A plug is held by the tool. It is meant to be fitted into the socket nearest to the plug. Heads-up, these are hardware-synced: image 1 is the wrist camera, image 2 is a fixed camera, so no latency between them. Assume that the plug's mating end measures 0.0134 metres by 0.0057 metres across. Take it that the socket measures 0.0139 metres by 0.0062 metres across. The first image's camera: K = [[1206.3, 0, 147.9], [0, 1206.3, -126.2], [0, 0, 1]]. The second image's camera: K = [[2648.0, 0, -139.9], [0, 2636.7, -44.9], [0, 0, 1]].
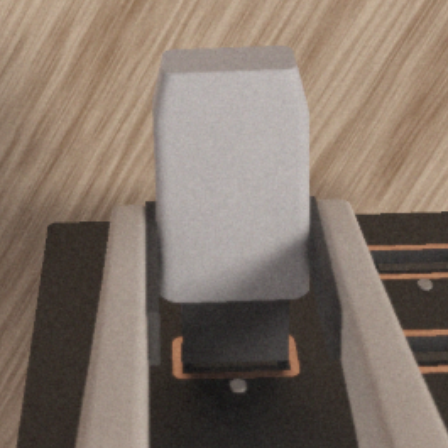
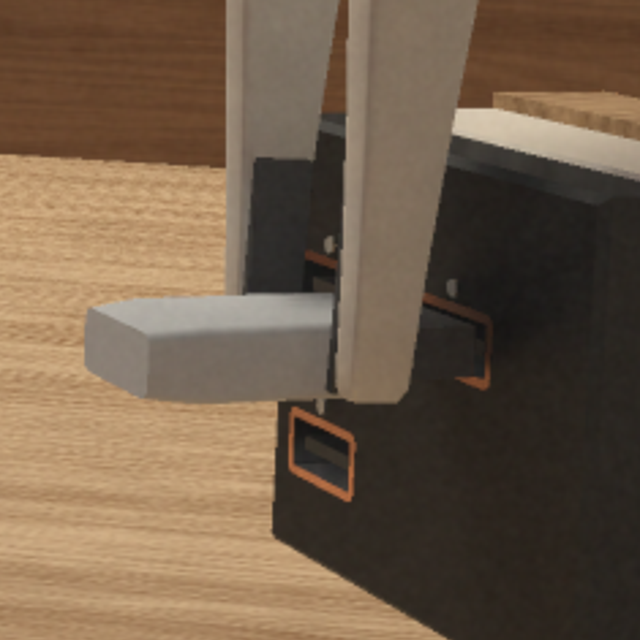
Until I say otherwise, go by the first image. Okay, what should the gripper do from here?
It's lined up and straight, so guide it straight in.
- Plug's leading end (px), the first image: (234, 348)
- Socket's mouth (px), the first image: (234, 356)
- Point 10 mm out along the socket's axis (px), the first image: (233, 288)
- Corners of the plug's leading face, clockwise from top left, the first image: (182, 336), (284, 333), (289, 361), (183, 365)
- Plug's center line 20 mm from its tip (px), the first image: (231, 211)
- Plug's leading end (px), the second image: (442, 339)
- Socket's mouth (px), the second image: (451, 339)
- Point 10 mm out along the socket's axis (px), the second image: (373, 342)
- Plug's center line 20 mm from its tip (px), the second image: (285, 345)
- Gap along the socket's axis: 1.2 mm
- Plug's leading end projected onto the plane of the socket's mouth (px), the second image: (451, 338)
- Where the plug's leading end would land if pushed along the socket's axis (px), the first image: (234, 356)
